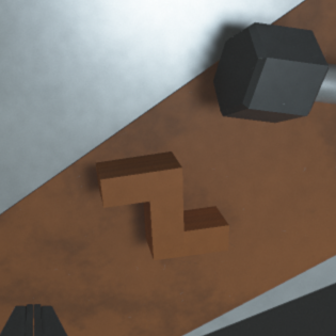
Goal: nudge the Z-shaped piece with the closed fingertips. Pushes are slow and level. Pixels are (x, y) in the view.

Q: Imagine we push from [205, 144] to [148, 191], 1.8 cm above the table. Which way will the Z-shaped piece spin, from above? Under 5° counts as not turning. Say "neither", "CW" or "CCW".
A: CCW
